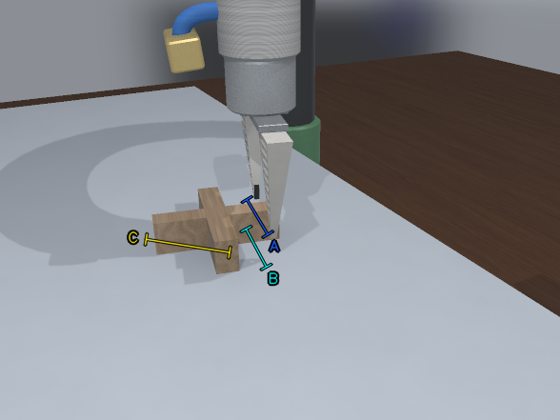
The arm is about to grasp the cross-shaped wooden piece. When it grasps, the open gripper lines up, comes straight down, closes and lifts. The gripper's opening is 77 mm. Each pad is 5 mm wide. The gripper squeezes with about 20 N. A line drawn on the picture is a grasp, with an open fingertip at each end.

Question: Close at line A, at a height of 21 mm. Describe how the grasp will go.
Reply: It's held firmly, and lifts cleanly.
